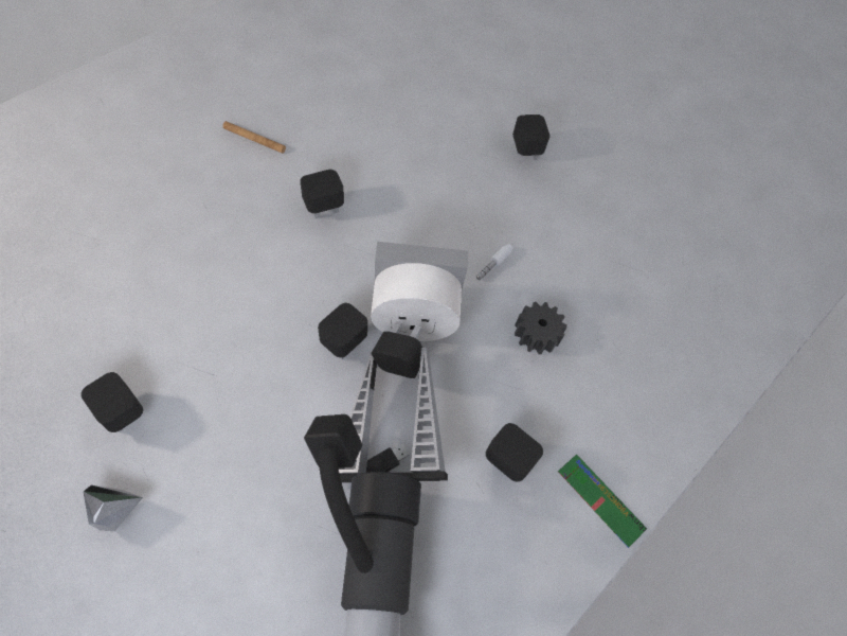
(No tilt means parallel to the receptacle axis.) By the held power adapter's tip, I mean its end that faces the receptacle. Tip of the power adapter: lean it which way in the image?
Left
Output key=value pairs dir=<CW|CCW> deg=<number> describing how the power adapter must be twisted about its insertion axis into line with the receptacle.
dir=CW deg=24
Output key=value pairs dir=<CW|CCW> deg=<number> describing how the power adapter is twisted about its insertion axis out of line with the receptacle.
dir=CCW deg=24
